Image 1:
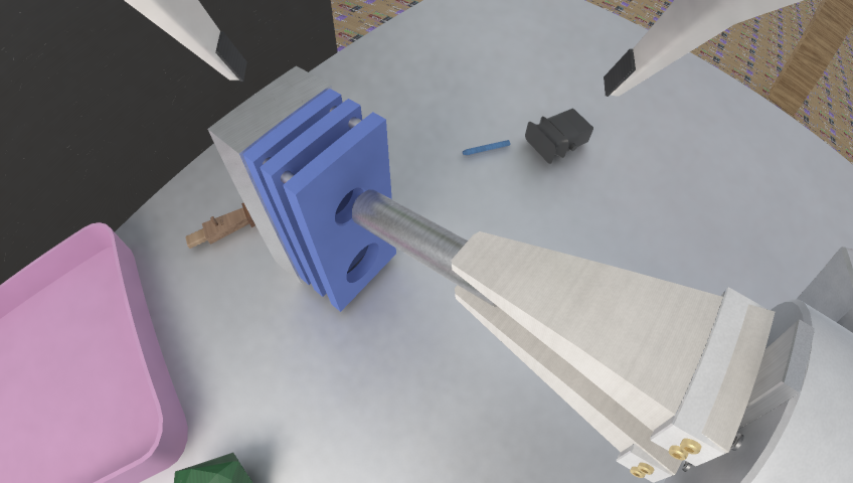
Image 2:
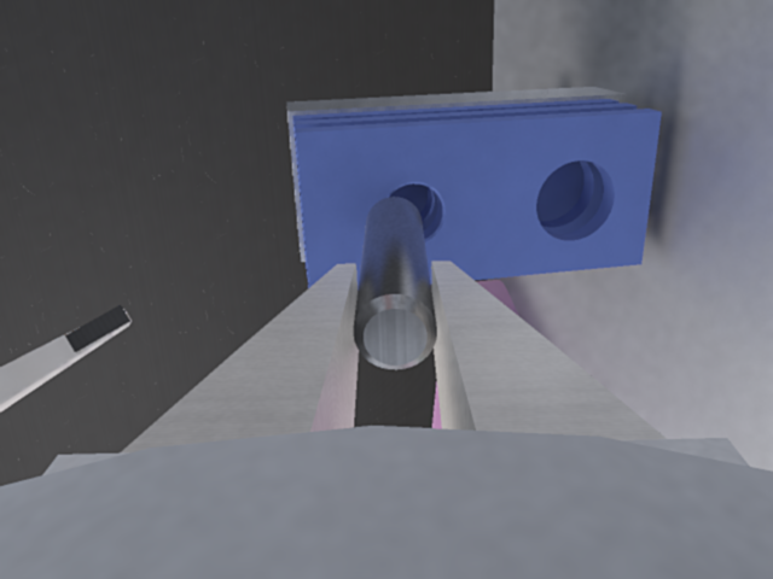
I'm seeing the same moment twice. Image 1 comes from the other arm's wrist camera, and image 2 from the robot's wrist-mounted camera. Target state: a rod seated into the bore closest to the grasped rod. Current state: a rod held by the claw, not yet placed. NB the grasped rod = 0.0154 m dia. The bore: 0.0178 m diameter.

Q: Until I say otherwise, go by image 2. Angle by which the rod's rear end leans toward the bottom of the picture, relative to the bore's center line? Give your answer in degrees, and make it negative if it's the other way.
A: 0
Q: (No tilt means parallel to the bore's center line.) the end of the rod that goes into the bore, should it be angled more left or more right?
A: left
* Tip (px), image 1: (362, 205)
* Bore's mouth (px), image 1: (350, 206)
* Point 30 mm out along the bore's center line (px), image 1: (405, 245)
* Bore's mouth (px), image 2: (413, 214)
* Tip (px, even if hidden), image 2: (393, 221)
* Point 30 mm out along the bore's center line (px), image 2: (437, 247)
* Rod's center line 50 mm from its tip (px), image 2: (394, 293)
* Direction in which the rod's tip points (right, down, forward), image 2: [0.00, -0.39, 0.92]
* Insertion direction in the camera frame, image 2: [-0.17, -0.38, 0.91]
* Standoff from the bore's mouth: 7.3 mm
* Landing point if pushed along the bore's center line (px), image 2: (389, 214)
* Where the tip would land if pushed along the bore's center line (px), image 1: (349, 196)
